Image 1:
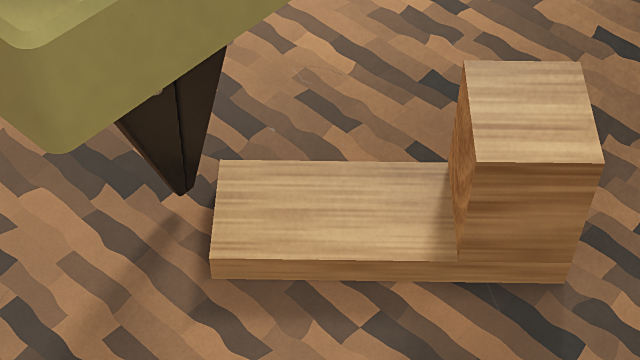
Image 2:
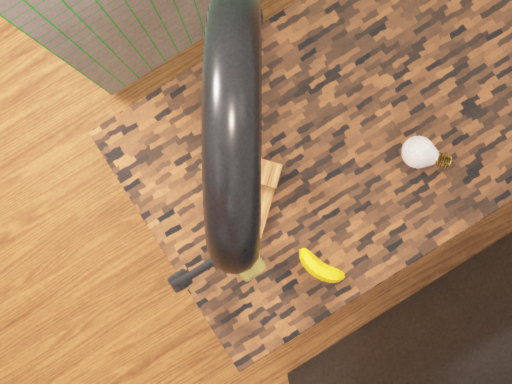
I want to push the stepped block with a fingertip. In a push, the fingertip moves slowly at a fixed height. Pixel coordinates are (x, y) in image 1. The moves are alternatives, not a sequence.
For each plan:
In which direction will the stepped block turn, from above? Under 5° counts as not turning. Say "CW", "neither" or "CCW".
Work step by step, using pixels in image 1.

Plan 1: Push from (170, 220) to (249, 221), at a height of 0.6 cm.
Center of mass: (459, 188)
Looking along the push, its line passes 0.1 cm right of the center of mass.
That leaves almost no lever to turn it.
Answer: neither

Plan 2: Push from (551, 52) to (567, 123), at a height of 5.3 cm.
Center of mass: (459, 188)
Looking along the push, its line passes 3.8 cm left of the center of mass.
Pushing on the left turns it clockwise.
Answer: CW

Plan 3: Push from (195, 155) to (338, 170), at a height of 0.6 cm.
Center of mass: (459, 188)
Looking along the push, its line passes 2.1 cm left of the center of mass.
The fingertip meets that side 83° from head-on, so it slides along it, and the force ends up near the center of mass.
Answer: neither
